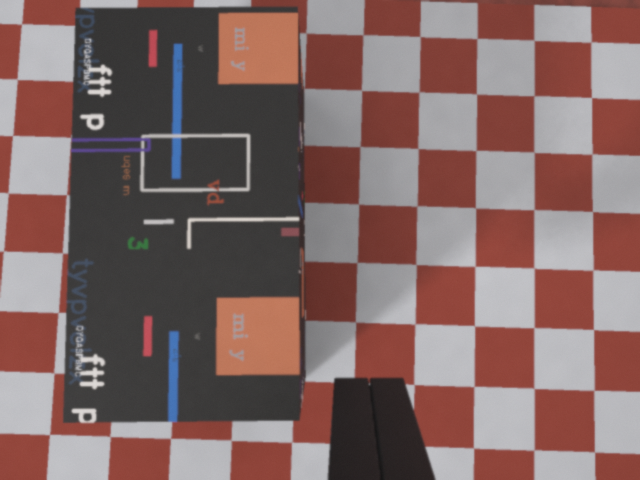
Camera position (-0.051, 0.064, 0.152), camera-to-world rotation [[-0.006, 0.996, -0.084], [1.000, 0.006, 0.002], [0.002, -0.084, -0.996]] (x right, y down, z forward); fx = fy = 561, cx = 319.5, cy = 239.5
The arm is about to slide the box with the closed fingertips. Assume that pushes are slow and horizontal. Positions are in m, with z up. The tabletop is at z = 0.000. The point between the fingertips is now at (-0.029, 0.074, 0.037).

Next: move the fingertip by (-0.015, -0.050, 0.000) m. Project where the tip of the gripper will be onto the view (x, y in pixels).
(122, 323)

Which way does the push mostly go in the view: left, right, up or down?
left

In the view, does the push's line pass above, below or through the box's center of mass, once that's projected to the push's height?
Below it

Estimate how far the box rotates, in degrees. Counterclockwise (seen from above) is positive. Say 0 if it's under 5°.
-46

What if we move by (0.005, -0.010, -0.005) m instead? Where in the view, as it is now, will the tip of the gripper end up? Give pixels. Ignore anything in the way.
(317, 417)

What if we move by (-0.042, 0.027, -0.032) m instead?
(459, 213)

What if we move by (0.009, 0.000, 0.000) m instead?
(368, 444)

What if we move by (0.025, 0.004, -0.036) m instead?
(372, 468)
